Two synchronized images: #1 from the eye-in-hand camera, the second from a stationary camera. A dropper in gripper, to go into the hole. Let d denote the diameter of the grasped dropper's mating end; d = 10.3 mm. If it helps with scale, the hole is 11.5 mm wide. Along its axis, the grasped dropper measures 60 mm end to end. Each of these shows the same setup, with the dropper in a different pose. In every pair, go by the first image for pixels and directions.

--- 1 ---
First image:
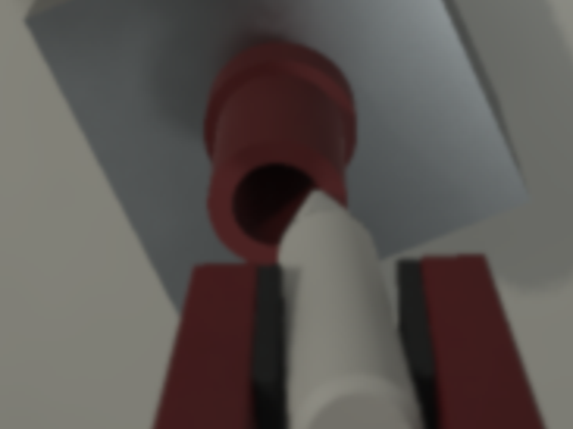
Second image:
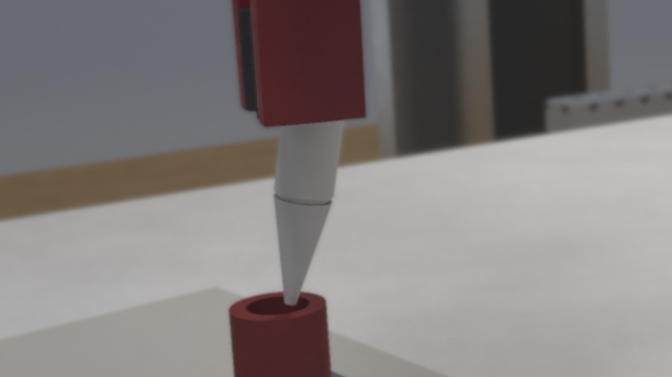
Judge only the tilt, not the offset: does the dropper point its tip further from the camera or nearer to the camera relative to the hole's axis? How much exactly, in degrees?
10.5° further
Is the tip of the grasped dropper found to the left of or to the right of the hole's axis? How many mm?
5.0 mm right
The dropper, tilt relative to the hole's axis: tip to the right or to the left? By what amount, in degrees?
2.4° left
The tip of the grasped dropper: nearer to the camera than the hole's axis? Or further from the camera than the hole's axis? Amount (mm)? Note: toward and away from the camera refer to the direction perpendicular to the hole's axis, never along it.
1.8 mm nearer
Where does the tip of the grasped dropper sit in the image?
(317, 198)

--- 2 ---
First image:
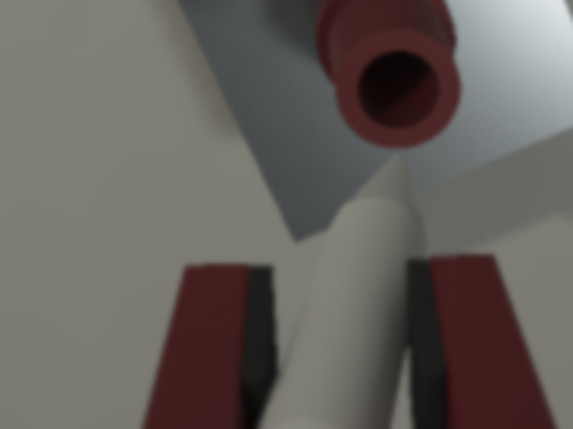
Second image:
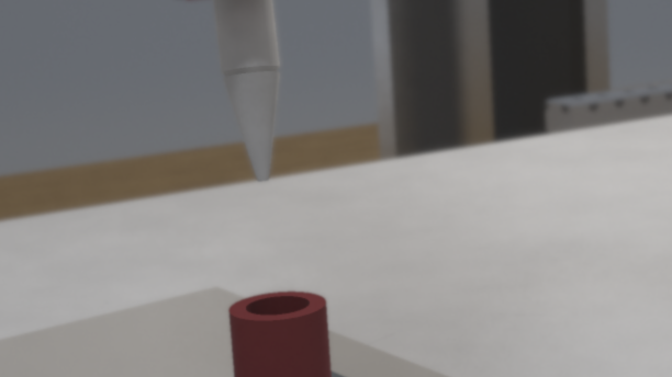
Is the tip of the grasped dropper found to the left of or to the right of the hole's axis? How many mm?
1.9 mm left
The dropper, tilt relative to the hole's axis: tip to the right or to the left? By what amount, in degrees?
11.8° right
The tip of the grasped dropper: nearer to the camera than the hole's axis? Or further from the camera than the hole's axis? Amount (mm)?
0.3 mm further
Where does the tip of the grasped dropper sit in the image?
(399, 162)
